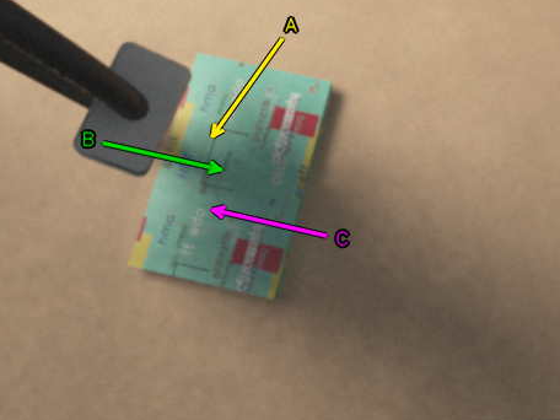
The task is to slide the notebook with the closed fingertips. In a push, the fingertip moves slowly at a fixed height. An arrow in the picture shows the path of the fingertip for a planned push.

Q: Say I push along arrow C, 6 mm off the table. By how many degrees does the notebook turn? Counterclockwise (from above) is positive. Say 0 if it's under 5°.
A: -28
